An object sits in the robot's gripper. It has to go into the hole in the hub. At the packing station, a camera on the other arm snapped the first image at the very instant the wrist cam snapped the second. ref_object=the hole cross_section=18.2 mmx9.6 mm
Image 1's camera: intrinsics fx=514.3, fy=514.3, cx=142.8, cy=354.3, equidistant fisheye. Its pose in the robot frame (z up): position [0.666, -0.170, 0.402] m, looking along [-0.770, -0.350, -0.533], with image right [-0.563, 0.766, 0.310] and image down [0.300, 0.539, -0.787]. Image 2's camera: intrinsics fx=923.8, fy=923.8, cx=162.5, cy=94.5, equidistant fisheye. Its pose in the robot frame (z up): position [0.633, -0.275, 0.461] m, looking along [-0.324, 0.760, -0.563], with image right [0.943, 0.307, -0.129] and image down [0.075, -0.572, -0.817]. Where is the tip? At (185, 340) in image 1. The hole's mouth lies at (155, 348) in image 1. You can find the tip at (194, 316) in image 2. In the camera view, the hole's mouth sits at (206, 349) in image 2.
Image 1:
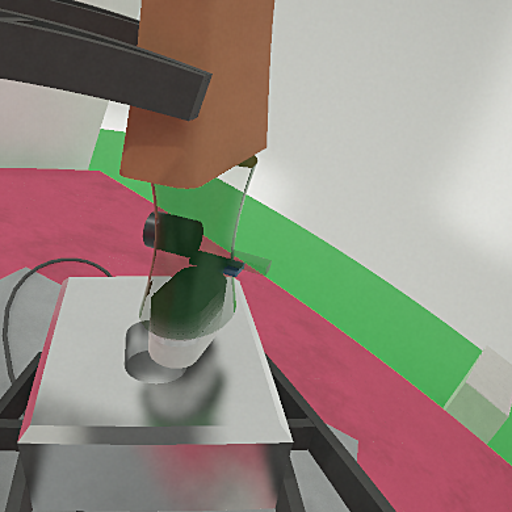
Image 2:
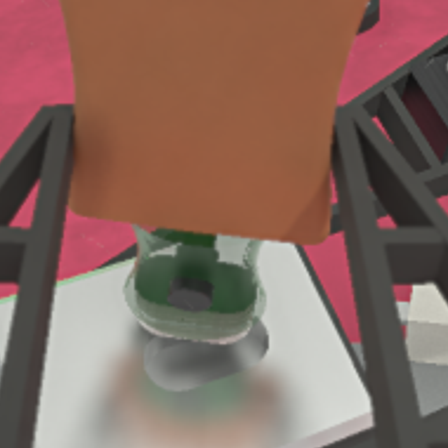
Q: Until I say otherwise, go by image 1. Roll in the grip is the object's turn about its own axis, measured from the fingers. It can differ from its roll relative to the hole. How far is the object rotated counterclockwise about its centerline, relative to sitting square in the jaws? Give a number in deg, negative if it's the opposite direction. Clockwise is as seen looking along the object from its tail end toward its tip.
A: -8

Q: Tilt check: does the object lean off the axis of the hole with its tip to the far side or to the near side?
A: Far side

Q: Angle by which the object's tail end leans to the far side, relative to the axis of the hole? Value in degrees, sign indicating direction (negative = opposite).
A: -2

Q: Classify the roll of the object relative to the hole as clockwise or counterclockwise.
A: Clockwise

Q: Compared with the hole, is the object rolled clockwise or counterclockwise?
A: Clockwise

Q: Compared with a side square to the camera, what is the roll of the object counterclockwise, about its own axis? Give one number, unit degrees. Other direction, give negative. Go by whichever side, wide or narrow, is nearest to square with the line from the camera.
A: -21

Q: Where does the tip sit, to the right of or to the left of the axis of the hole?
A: Right

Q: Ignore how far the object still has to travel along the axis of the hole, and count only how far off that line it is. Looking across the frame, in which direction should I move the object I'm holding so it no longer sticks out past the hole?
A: To the left.

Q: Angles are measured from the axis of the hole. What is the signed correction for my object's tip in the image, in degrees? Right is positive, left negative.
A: 3°

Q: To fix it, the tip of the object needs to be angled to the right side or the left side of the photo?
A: It needs to be angled to the right side.
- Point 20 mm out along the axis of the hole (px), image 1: (156, 230)
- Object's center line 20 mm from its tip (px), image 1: (197, 222)
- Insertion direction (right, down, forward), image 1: [0.00, 0.82, 0.57]
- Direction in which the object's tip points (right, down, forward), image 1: [-0.04, 0.80, 0.59]
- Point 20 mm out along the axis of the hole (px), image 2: (210, 286)
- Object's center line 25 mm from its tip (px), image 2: (199, 218)
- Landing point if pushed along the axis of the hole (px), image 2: (194, 321)
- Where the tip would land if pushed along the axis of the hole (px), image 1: (184, 348)
